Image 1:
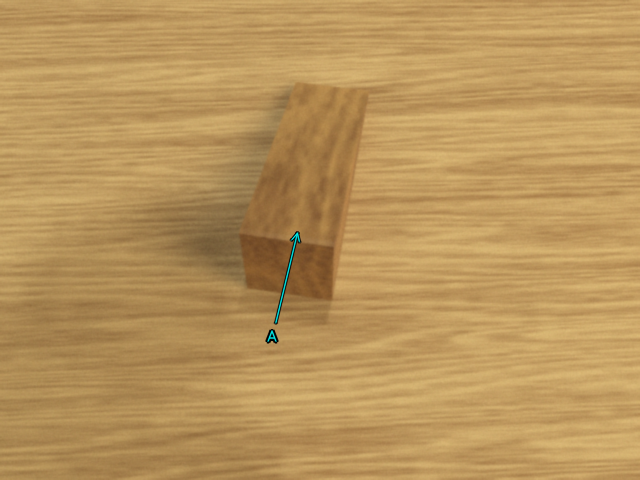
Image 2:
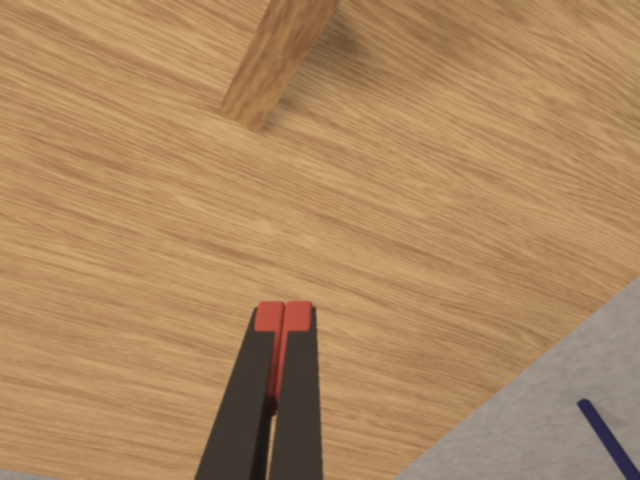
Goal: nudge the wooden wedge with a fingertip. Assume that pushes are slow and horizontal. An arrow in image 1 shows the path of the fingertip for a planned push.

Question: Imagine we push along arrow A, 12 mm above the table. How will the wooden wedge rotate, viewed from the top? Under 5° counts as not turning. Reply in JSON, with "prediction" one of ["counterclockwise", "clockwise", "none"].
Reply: {"prediction": "none"}
